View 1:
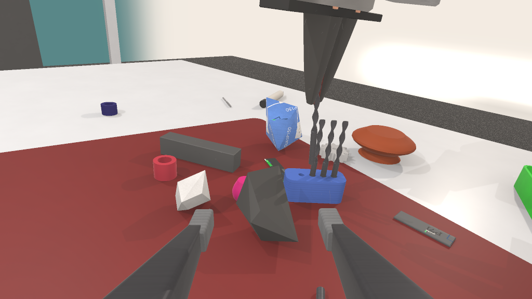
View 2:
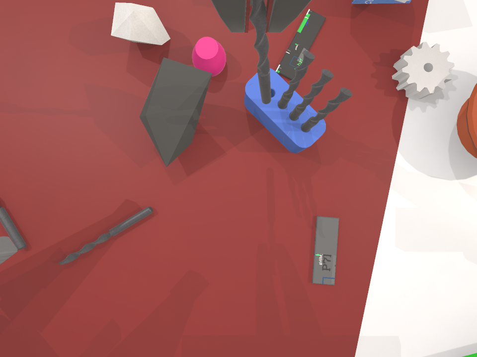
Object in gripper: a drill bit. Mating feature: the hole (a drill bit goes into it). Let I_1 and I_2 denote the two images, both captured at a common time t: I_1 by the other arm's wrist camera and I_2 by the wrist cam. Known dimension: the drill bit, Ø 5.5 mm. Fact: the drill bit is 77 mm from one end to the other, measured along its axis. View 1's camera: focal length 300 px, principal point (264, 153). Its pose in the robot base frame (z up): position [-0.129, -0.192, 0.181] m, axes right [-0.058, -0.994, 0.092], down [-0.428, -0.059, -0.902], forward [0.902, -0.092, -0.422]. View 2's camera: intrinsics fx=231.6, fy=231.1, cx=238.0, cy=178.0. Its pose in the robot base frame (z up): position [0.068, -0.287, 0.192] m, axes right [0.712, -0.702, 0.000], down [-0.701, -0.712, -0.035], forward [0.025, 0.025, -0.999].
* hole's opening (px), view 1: (301, 174)
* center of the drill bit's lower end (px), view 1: (311, 163)
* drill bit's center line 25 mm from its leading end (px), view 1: (313, 140)
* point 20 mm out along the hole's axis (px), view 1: (304, 156)
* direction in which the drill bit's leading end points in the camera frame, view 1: [0.02, 0.85, 0.52]
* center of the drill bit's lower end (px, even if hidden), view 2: (266, 99)
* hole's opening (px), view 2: (270, 92)
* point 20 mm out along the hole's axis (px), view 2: (275, 78)
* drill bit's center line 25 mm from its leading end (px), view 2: (264, 80)
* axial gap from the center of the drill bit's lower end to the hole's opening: 18.5 mm
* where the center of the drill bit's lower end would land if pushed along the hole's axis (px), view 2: (263, 110)
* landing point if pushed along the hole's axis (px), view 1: (308, 180)
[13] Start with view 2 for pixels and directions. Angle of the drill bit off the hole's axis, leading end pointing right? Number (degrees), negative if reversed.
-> +9
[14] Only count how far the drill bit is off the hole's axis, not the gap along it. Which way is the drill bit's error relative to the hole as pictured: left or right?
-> Left
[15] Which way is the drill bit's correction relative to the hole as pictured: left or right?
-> Right
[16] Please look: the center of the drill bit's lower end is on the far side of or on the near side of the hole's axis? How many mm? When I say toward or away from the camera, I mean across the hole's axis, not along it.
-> 12.8 mm to the near side
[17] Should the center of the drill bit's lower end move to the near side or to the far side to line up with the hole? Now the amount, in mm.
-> 12.8 mm to the far side
